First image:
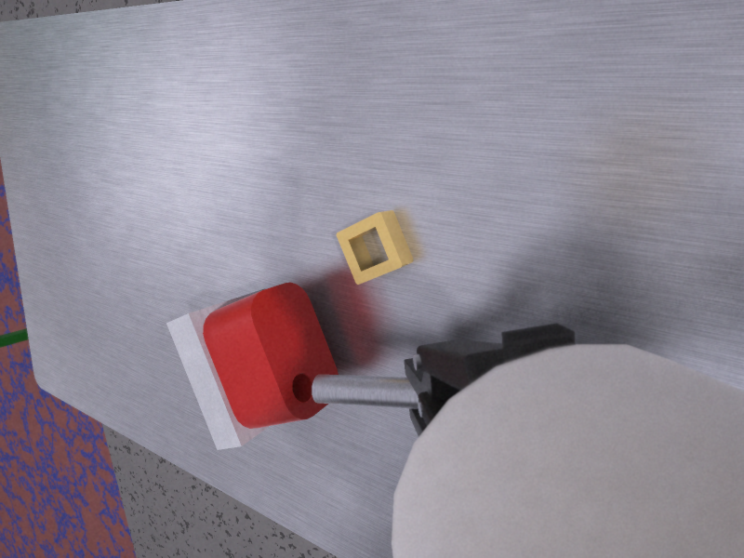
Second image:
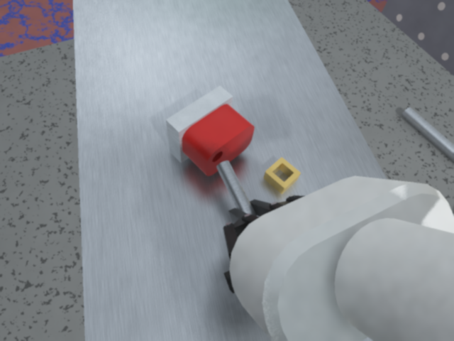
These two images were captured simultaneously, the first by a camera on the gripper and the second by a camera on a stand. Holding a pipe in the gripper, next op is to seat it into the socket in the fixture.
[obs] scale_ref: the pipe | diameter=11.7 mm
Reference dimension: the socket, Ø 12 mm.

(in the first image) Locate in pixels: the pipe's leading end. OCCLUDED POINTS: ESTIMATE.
(318, 388)

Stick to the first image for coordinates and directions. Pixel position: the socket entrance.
(303, 387)

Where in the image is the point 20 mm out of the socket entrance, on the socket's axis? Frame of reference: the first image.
(338, 379)

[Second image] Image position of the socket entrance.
(217, 157)

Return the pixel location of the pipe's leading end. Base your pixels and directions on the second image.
(222, 164)

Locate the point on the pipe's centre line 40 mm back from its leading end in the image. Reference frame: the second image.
(243, 206)

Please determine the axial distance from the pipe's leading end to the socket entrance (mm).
8.1 mm

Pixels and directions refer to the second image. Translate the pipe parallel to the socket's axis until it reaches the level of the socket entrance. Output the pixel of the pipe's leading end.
(216, 158)

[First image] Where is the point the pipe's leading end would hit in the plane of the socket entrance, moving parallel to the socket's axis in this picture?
(304, 391)

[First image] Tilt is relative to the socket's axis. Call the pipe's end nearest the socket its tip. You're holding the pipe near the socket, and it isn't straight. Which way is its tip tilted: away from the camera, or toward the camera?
toward

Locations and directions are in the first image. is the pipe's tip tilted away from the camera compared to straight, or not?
no

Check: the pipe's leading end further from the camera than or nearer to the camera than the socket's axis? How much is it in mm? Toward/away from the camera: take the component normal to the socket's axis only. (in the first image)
Further, 0.6 mm

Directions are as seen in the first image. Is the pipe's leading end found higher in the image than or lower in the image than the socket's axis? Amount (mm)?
Lower, 1.7 mm

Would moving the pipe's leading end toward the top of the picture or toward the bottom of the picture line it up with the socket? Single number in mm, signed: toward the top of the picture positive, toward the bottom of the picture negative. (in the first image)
1.7

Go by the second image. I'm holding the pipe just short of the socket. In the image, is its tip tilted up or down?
Up
